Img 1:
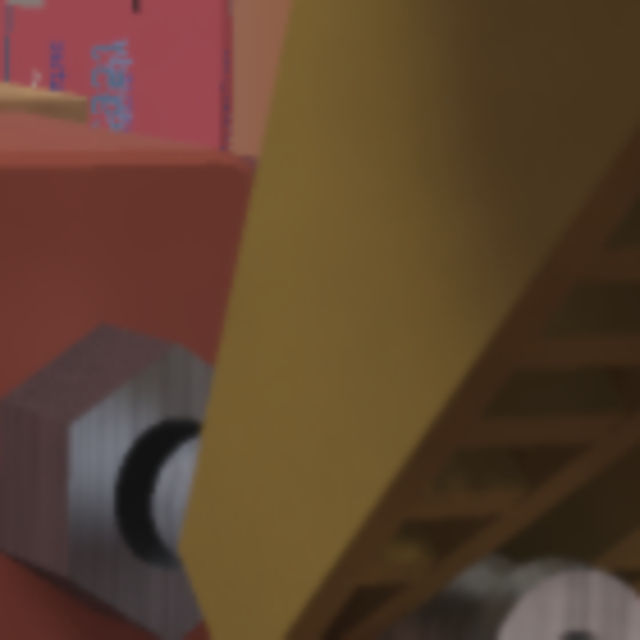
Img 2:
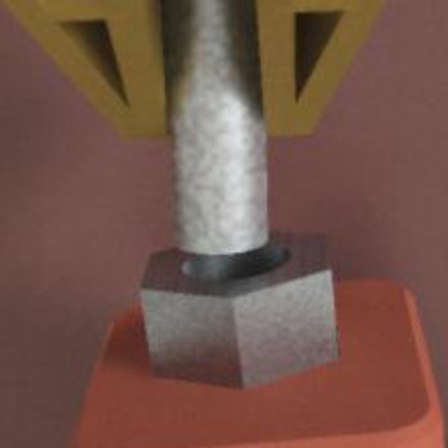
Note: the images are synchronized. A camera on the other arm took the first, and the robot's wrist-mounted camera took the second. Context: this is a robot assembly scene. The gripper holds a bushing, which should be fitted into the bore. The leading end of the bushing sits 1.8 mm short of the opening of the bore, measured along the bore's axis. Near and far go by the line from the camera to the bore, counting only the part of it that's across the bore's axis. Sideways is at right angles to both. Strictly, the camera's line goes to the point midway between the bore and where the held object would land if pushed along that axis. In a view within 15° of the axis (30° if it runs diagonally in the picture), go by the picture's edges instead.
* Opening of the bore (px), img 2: (236,261)
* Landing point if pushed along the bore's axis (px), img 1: (190,493)
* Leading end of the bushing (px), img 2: (220,240)
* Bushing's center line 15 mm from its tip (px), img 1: (365,575)
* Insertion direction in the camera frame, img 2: [0.13, 0.87, 0.47]
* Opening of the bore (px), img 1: (175,493)
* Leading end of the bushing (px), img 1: (209,499)
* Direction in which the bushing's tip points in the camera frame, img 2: [0.04, 0.90, 0.44]
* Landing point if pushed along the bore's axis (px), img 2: (223,262)
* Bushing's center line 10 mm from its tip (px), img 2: (215,109)
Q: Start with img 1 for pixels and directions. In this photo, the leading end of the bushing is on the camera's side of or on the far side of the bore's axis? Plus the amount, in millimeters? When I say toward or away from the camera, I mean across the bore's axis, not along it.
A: 1 mm to the far side
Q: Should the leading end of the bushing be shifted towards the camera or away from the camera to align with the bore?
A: Towards
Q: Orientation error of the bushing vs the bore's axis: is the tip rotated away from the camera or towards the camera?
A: Away
